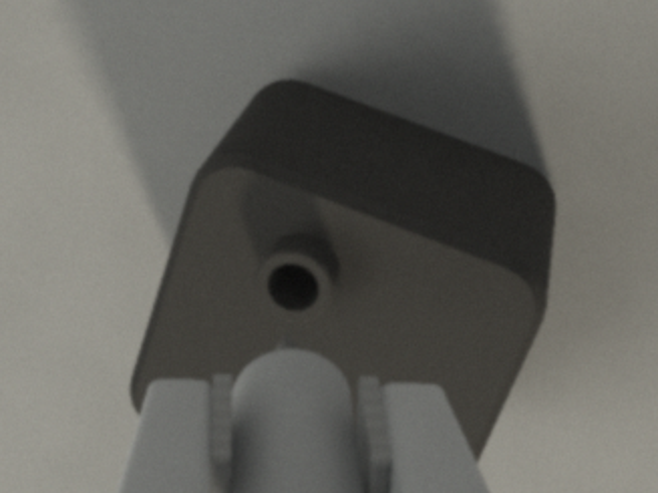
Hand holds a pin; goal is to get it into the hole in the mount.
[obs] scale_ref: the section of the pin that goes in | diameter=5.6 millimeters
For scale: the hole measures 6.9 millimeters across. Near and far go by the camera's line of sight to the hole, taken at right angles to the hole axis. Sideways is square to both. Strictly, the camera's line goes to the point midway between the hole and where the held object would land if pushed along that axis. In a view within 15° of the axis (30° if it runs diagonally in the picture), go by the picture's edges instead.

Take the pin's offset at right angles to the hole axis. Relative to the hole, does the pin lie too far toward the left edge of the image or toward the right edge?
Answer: It lies too far toward the right edge.
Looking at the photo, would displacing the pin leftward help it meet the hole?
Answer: Yes
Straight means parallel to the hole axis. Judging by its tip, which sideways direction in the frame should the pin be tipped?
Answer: Right
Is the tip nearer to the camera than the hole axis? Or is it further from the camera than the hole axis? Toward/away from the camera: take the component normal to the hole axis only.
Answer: further
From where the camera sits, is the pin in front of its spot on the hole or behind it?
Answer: behind
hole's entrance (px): [293, 287]
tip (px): [287, 336]
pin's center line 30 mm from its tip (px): [295, 476]
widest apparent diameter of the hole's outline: 54 px
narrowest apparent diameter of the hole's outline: 46 px
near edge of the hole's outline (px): [303, 266]
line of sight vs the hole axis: 29°
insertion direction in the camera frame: [0.28, -0.35, 0.89]
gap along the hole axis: 7 mm
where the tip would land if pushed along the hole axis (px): [298, 312]
